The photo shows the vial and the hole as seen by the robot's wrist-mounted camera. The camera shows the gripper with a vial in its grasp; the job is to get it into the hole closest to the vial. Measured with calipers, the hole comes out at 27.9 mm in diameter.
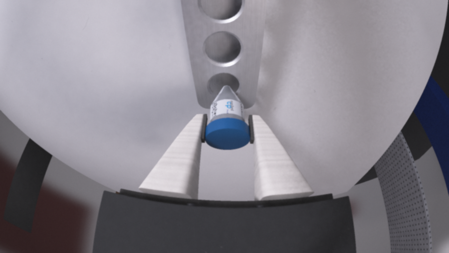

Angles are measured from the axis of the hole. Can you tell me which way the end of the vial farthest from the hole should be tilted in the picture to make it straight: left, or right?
Left
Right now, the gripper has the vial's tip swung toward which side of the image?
Left
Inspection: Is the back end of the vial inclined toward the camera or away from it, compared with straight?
The back end is inclined 4° away from the camera.
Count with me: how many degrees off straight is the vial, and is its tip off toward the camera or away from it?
4 degrees, toward the camera.
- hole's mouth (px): x=224, y=86
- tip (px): x=226, y=87
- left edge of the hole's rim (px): x=208, y=86
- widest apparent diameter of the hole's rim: 31 px
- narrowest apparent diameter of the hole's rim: 24 px
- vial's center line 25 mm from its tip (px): x=227, y=109
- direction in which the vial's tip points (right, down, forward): [-0.01, -0.84, 0.54]
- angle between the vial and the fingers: 5 degrees
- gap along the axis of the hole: 0.000 m
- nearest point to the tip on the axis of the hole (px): x=224, y=87
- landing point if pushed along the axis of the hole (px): x=226, y=87
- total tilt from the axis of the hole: 5 degrees
